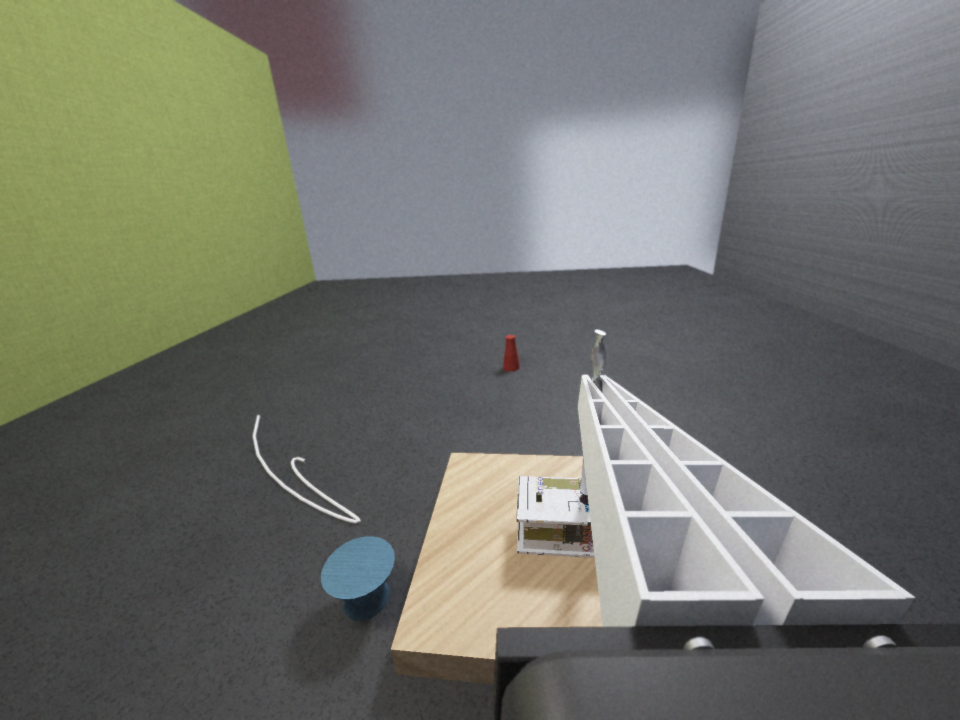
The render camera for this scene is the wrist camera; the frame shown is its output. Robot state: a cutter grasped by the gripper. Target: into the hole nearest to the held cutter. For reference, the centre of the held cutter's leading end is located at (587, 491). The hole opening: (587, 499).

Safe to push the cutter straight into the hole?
Yes. It's lined up and straight, so slide it straight in.
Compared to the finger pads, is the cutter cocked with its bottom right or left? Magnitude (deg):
3.3 degrees right
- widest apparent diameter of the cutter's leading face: 11 px
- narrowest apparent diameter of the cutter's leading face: 7 px
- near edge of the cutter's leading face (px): (586, 495)
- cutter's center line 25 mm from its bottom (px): (590, 452)
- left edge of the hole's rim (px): (579, 497)
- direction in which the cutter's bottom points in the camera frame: [0.04, 0.92, 0.38]
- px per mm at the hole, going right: 1.9
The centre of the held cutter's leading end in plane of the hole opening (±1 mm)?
no
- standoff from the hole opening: 5.3 mm
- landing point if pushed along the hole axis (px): (586, 499)
